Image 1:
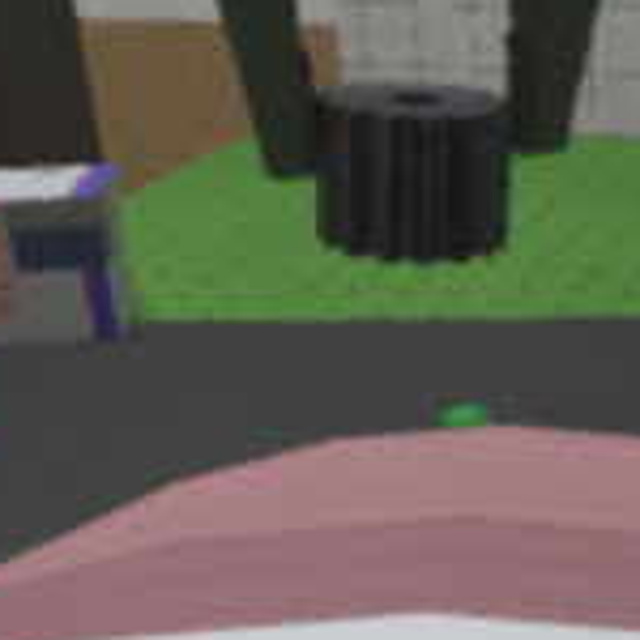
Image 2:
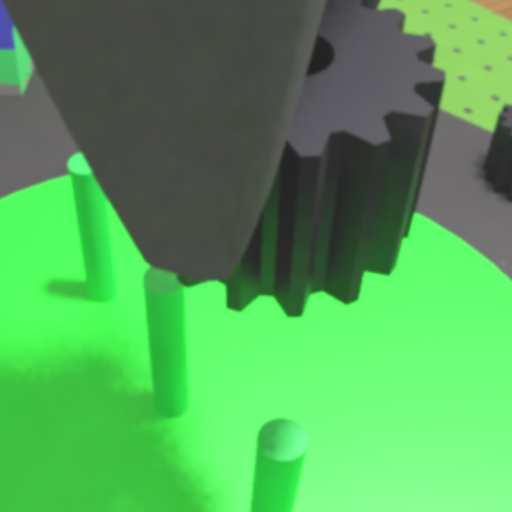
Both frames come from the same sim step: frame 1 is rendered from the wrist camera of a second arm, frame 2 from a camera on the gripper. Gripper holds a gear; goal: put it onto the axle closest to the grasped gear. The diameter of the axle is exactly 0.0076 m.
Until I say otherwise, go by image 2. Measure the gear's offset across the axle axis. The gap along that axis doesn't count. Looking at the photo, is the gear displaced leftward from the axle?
Yes
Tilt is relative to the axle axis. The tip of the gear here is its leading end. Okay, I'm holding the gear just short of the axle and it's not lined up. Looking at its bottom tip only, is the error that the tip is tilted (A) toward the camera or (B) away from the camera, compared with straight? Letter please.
B
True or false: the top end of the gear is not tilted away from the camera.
True
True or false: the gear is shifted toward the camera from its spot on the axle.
False
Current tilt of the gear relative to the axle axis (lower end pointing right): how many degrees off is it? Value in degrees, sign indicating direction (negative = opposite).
+1
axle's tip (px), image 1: [466, 415]
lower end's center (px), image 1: [413, 239]
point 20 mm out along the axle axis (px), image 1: [460, 312]
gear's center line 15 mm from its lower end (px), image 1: [414, 147]
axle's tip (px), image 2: [282, 438]
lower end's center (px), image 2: [279, 211]
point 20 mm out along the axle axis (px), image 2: [294, 359]
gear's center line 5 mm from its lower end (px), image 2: [281, 180]
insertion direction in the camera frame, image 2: [-0.08, 0.83, 0.54]
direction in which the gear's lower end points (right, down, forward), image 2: [-0.05, 0.79, 0.61]
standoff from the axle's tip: 35.9 mm
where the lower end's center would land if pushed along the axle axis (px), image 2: [262, 383]
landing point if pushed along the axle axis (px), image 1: [428, 436]
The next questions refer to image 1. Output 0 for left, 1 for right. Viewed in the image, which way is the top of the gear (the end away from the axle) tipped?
1
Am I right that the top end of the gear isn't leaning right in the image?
No
